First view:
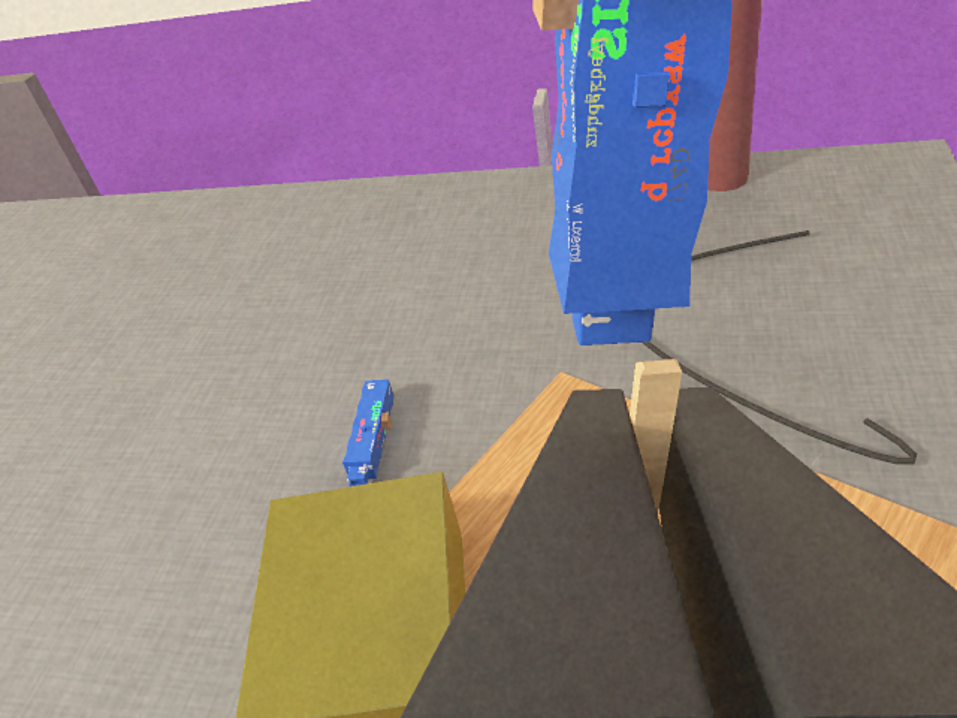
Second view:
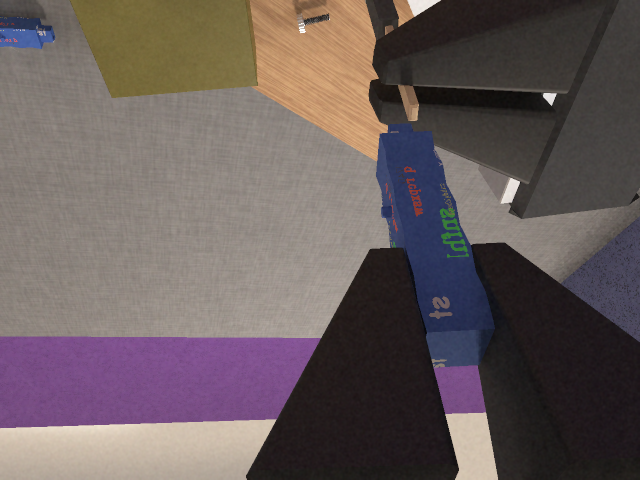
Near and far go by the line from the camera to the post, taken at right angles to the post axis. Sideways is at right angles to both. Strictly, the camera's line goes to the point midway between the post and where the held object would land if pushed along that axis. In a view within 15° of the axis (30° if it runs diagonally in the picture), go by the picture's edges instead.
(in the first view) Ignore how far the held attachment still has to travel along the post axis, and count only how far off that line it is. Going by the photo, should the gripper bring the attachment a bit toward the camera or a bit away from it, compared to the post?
A bit toward the camera, 3 mm.
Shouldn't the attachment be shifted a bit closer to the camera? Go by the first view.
Yes
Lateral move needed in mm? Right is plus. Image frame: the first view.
7 mm
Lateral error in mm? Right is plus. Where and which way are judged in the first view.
-7 mm
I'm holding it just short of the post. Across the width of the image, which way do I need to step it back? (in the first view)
To the right.
